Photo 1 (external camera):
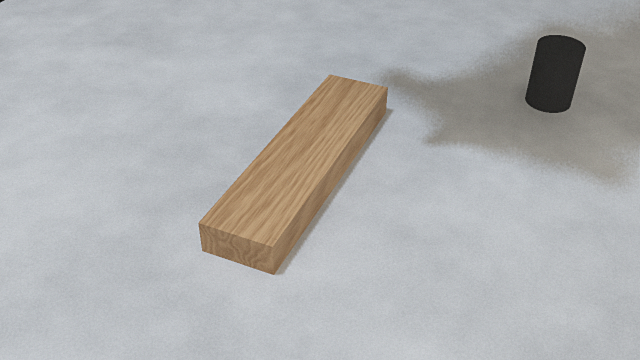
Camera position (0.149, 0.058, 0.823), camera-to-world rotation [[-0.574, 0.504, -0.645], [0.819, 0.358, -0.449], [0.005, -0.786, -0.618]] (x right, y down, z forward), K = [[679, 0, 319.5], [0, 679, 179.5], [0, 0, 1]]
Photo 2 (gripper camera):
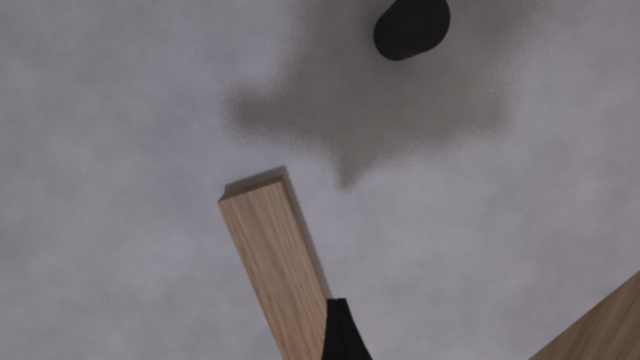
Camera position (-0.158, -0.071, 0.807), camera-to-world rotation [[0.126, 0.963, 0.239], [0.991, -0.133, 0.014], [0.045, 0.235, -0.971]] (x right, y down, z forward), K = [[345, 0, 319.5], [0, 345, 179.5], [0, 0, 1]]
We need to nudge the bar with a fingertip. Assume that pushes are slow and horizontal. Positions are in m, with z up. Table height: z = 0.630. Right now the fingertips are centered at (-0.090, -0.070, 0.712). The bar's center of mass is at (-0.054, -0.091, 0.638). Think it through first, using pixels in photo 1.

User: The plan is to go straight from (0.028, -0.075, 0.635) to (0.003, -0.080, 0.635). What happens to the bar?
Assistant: Center of mass: (305, 159)
Path: (212, 285) to (244, 244)
The line of the push goes through the center of mass.
That leaves almost no lever to turn it.
Answer: It slides along with almost no turn.
